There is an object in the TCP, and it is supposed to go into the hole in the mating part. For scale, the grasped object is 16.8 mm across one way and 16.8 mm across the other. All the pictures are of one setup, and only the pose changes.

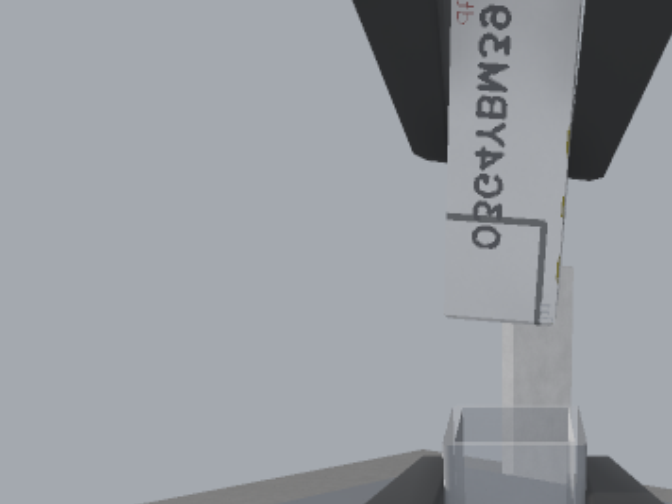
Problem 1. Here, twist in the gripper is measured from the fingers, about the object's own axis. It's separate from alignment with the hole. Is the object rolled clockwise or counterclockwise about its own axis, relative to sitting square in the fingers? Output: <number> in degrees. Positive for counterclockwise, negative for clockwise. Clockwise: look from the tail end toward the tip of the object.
0
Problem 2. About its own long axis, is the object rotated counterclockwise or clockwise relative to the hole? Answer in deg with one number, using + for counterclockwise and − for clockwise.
-4
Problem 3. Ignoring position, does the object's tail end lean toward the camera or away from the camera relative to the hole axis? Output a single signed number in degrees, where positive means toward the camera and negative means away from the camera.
4
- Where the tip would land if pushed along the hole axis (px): [504, 417]

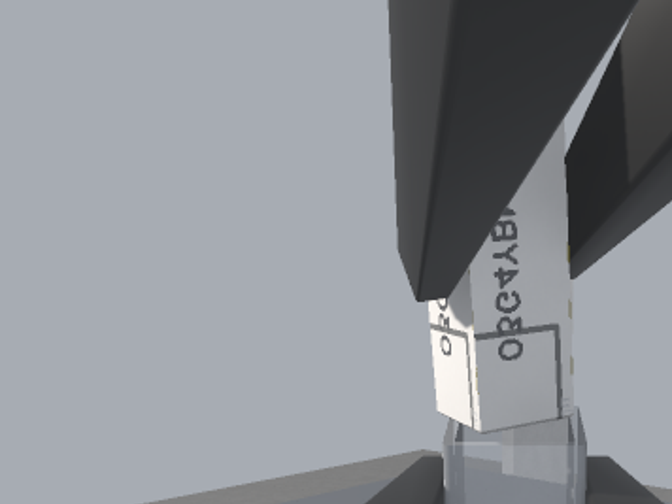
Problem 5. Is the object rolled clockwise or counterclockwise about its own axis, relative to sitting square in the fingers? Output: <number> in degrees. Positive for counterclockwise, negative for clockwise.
0
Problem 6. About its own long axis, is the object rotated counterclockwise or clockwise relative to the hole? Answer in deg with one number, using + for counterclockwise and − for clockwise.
29
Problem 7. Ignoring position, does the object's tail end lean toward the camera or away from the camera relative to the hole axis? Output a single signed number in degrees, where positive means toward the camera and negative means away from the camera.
-2
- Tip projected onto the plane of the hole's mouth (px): [504, 420]

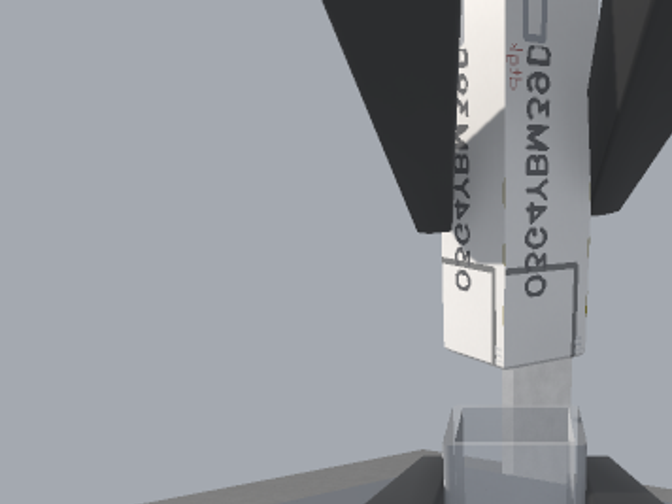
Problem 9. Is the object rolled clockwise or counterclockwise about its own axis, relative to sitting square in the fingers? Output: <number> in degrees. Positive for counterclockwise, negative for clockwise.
26
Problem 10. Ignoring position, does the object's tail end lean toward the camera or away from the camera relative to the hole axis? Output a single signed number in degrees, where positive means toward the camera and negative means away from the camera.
1
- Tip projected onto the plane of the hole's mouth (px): [514, 412]

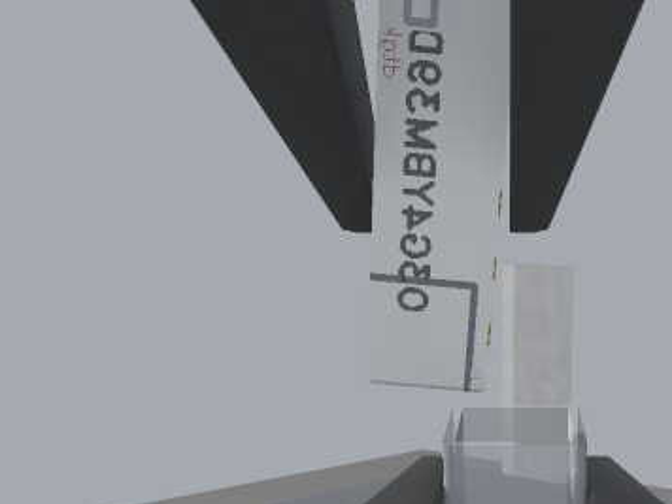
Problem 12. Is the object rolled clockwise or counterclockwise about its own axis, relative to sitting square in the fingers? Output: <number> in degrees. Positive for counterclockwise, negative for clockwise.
0
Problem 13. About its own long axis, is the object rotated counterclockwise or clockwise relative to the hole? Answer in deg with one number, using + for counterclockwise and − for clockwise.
1
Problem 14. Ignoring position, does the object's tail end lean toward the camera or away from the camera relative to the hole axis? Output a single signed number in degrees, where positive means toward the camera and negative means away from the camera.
0
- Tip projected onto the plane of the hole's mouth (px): [433, 437]

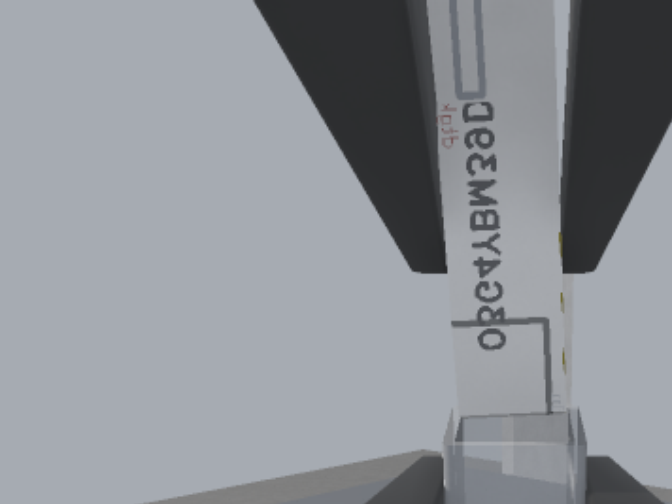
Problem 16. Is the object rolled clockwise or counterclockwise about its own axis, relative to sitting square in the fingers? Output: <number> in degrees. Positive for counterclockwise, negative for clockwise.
0
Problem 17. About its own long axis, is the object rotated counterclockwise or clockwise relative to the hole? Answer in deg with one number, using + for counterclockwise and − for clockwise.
0
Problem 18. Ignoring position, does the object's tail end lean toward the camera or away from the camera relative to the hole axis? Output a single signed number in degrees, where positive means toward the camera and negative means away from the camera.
1
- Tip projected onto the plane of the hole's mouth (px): [513, 419]

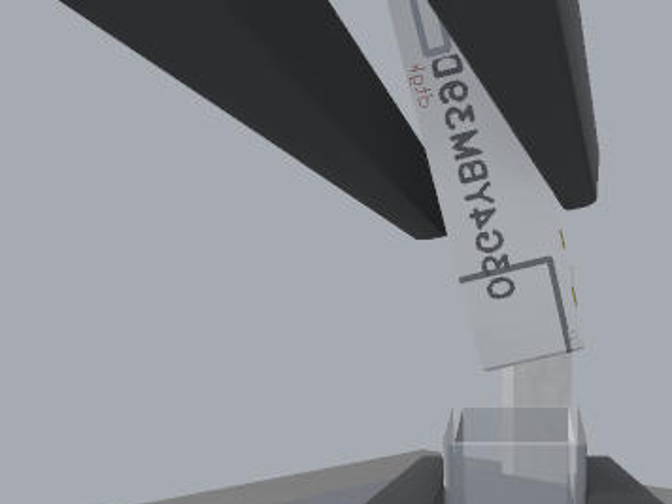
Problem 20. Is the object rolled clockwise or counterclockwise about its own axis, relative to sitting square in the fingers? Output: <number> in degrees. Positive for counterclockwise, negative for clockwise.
21
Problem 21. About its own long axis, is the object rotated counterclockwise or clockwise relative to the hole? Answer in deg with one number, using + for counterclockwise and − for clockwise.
1
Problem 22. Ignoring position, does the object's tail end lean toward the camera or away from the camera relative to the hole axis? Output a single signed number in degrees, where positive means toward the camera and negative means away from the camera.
1
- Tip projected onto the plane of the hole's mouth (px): [532, 410]

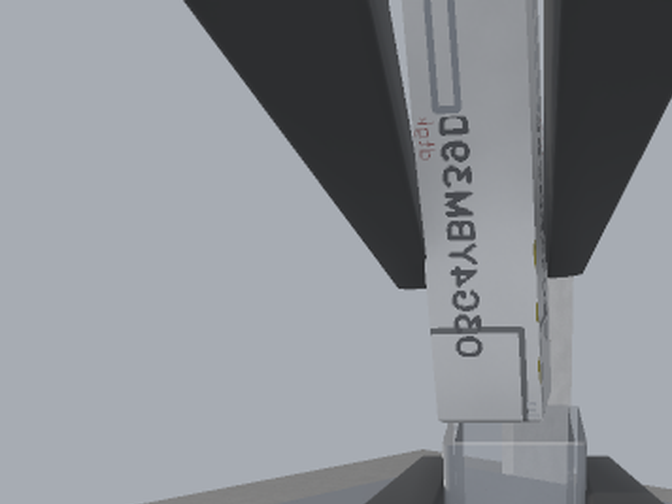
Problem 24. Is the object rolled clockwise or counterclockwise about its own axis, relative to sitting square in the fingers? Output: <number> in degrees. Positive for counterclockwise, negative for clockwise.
-10
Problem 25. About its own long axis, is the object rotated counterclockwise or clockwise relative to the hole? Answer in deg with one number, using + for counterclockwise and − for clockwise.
-7
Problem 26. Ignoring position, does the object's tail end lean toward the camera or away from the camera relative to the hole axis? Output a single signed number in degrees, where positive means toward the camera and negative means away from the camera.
1
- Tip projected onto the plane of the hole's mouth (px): [497, 415]

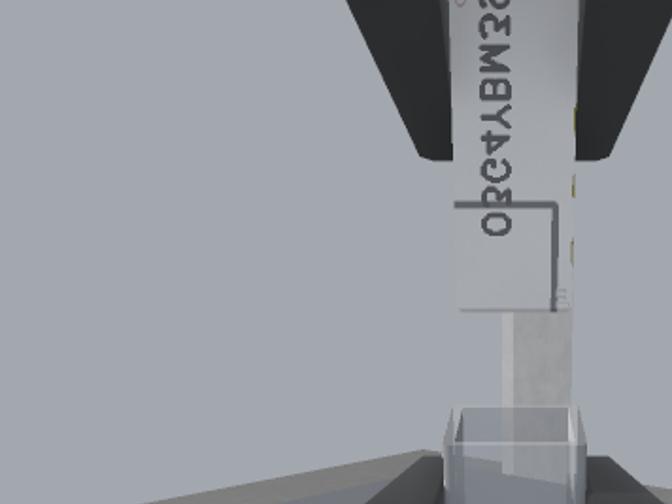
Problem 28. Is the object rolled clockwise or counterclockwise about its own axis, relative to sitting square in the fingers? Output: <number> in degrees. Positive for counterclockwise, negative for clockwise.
0
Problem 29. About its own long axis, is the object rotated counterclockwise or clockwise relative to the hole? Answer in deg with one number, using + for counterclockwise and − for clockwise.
0
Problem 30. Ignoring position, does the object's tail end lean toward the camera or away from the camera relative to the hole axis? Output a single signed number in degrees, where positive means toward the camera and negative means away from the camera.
0
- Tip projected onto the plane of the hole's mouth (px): [515, 423]
